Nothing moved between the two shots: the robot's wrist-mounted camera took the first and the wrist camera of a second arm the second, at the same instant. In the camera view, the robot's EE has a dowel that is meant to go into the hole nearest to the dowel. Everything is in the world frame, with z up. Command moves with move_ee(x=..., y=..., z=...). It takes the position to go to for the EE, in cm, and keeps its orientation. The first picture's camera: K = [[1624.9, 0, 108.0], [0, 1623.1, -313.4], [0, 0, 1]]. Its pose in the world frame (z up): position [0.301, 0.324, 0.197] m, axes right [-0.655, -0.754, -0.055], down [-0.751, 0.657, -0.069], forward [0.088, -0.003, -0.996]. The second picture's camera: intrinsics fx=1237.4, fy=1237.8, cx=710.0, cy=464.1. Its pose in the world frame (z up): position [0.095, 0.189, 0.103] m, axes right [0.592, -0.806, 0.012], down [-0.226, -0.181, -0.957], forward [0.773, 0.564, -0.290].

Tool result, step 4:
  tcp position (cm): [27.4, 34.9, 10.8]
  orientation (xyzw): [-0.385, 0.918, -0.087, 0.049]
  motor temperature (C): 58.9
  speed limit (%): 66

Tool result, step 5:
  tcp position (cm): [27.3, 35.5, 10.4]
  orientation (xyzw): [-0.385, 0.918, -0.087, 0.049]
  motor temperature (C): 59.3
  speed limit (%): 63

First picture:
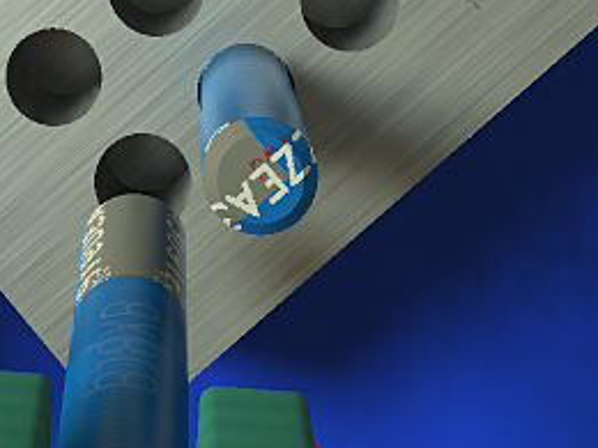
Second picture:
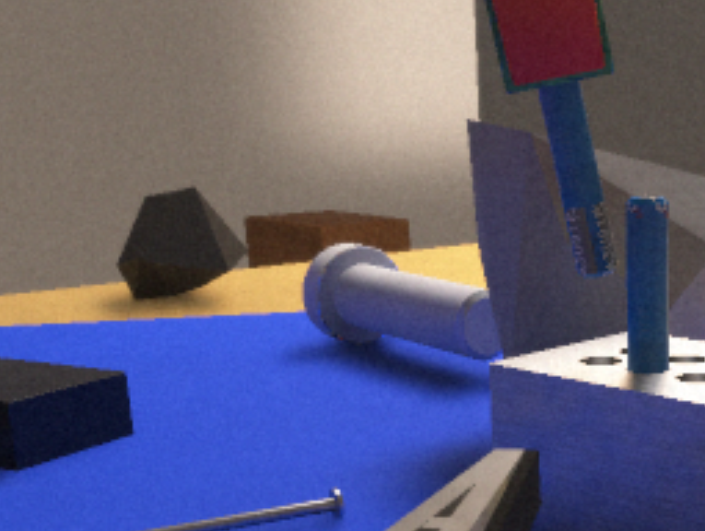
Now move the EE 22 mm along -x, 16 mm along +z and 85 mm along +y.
move_ee(x=25.1, y=44.0, z=12.0)
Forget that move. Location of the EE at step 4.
[27.4, 34.9, 10.8]
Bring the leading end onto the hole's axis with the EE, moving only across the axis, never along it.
move_ee(x=27.3, y=35.5, z=10.4)
